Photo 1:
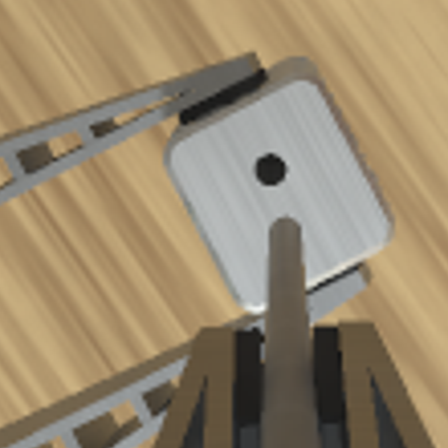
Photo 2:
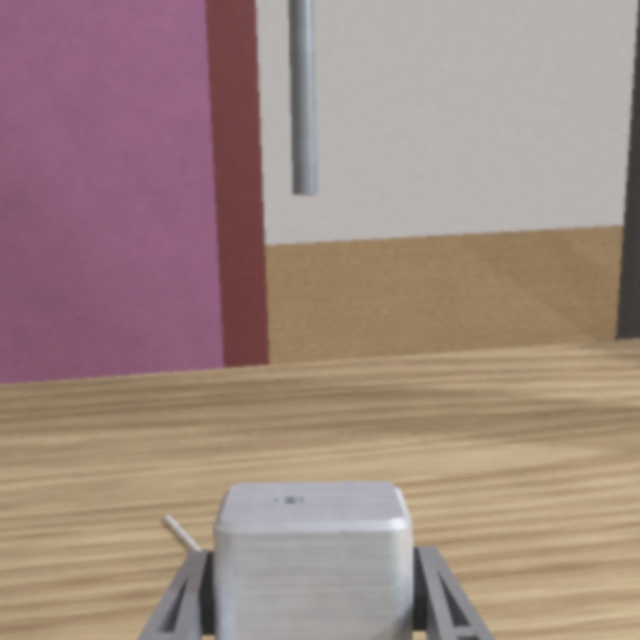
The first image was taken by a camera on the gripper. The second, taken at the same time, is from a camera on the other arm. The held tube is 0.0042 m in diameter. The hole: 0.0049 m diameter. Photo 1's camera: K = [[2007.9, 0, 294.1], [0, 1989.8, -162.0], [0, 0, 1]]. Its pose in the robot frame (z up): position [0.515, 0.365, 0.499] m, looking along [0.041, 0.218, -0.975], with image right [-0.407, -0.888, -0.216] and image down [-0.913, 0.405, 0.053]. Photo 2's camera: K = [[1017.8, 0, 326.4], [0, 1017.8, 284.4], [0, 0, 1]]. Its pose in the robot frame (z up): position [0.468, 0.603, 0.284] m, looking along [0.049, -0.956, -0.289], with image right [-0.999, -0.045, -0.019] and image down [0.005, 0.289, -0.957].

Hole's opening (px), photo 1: [270, 170]
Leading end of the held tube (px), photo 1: [285, 233]
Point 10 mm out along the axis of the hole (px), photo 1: [270, 177]
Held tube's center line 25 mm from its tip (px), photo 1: [285, 262]
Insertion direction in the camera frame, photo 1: [-0.01, 0.06, 1.00]
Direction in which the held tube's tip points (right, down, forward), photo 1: [-0.01, 0.06, 1.00]
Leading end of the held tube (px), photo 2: [305, 194]
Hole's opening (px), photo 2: [289, 499]
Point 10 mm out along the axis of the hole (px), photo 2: [288, 438]
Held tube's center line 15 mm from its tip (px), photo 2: [303, 100]
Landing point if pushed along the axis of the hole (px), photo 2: [309, 498]
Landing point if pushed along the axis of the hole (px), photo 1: [282, 187]

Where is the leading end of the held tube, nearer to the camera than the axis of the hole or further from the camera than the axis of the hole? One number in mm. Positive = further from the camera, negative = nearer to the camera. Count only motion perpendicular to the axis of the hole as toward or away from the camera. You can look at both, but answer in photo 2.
0

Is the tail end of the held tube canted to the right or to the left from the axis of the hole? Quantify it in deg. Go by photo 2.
0°
